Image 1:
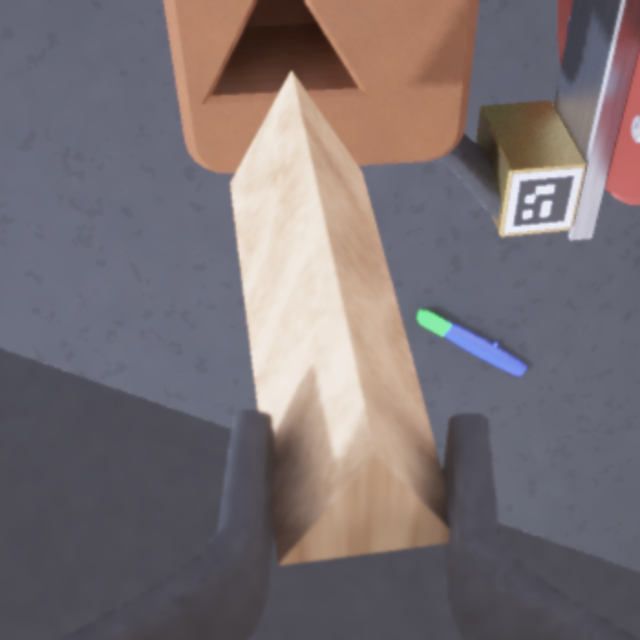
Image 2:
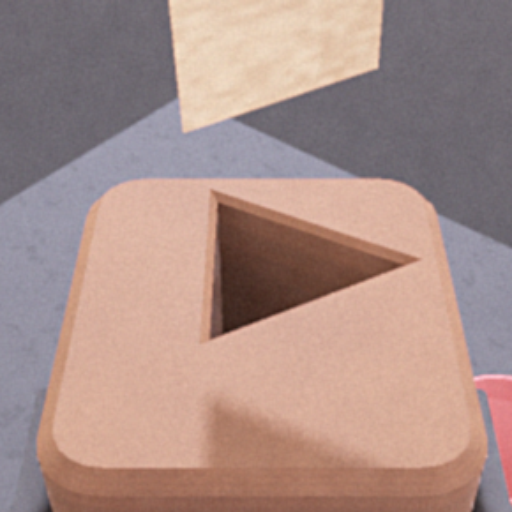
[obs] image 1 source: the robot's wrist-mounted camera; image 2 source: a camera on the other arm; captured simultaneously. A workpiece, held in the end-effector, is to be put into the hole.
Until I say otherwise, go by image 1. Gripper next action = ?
Tilt the workpiece's rear end 2° left, pivoting on its tip. Move the workpiece 2.9 mm toward the camera. Then guide it straight in.
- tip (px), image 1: (295, 144)
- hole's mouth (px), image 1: (283, 53)
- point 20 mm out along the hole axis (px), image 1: (291, 116)
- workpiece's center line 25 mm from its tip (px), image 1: (315, 246)
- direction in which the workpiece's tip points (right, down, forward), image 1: [-0.16, -0.77, 0.61]
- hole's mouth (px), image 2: (277, 259)
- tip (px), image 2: (251, 70)
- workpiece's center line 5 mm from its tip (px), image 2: (250, 21)
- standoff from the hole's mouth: 23.5 mm
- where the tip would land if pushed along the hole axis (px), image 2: (253, 260)
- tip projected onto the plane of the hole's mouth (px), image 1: (285, 69)
